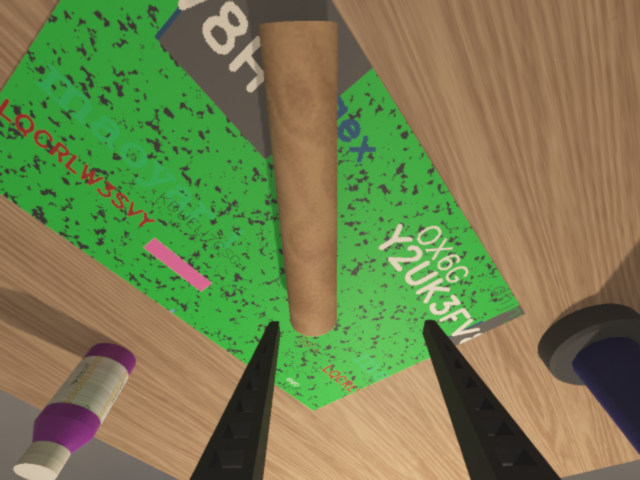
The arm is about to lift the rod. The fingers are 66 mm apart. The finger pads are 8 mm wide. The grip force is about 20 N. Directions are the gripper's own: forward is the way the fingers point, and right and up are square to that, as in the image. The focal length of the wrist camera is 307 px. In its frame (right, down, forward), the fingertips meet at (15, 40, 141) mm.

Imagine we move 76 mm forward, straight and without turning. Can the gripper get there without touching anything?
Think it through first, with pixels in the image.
Path of the gripper's tip: (351, 327) to (341, 240)
Height above the table: 100 mm to 24 mm
After 67 mm, a finger hits the rod at (290, 243).
Answer: No.
